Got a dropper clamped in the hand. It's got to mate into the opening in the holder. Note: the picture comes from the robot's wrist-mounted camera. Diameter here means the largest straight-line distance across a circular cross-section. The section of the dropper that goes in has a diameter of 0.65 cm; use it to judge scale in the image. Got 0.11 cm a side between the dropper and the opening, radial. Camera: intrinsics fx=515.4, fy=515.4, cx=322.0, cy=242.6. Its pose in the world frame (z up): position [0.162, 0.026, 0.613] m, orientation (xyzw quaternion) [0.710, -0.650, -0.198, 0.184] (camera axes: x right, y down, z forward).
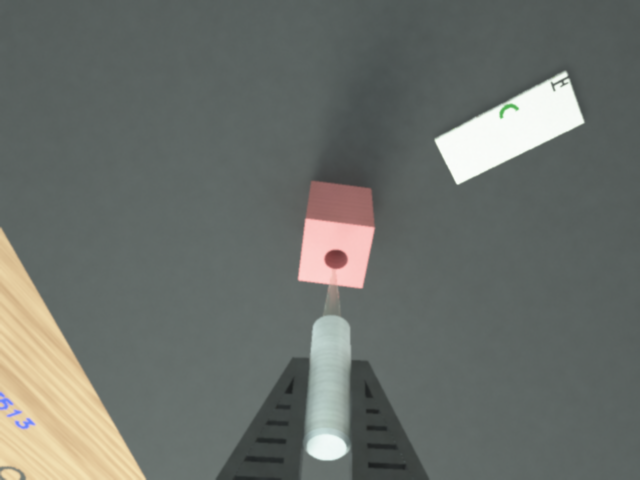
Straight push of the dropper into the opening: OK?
Yes. It's lined up and straight, so push it straight in.

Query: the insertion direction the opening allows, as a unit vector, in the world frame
[0.00, 0.00, -1.00]

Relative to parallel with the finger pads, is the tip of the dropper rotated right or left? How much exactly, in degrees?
0°

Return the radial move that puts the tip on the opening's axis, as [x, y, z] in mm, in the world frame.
[0.4, -0.6, 0.0]
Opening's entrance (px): (336, 259)
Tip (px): (334, 270)
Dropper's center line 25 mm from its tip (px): (332, 315)
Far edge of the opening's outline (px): (335, 269)
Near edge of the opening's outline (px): (336, 249)
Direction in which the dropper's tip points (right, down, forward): [0.04, -0.52, 0.85]
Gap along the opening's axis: 6.7 mm
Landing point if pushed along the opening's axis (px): (334, 260)
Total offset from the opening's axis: 0.7 mm
